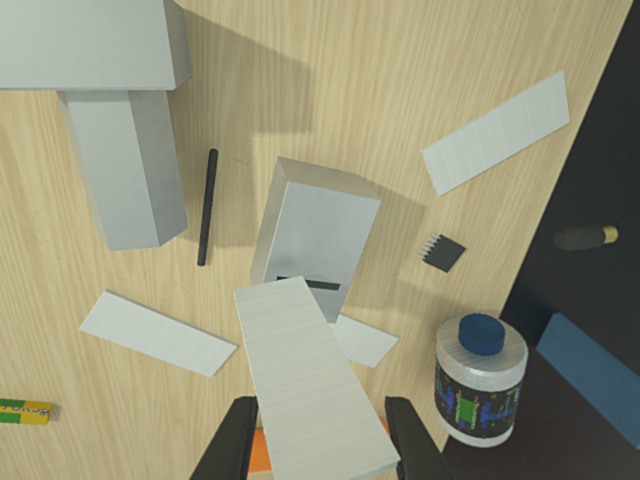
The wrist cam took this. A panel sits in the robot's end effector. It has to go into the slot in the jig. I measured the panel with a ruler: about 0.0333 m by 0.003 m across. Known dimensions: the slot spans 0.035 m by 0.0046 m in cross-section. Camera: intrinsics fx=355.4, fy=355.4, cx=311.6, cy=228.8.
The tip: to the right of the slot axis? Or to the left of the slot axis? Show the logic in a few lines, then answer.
Tip at (268, 284), slot at (308, 283)
Gap along the axis ≈ 9.6 mm
Pushed straight in, it lands at (267, 273)
Its miss has a component of 38.1 px to the left
Scale that way ≈ 1.96 px/mm
Offset = 38.1 / 1.96 = 19.4 mm
=> Left

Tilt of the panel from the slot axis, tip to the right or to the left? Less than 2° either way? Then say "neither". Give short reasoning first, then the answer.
Tip at (268, 284)
50 mm back along its center line: (298, 362)
If it were straight, that would be at (281, 366)
The difference has a component of 17.1 px to the right
At about 2.83 px/mm, that's 17.1 / 2.83 = 6.0 mm
Its rear end leans asin(6.0 / 50) = 7° that way, so its tip points to the left
=> Left

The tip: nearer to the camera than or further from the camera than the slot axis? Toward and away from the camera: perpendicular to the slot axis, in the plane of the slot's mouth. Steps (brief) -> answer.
Tip at (268, 284), slot at (308, 283)
Gap along the axis ≈ 9.6 mm
Pushed straight in, it lands at (267, 273)
Its miss has a component of 20.0 px nearer to the camera
Scale that way ≈ 1.6 px/mm
Offset = 20.0 / 1.6 = 12.5 mm
=> Nearer

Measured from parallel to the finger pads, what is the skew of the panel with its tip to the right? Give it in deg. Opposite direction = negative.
-19

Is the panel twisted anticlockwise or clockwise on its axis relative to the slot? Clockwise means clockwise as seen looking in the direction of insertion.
Anticlockwise

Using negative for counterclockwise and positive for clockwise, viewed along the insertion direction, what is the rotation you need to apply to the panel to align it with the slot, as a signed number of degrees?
+17°

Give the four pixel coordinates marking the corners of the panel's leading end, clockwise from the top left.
(233, 289), (302, 275), (302, 280), (234, 294)

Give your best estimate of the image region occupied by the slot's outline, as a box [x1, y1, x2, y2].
[275, 276, 340, 290]

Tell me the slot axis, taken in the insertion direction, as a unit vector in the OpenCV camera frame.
[-0.19, -0.44, 0.87]

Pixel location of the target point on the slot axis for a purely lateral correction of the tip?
(312, 294)
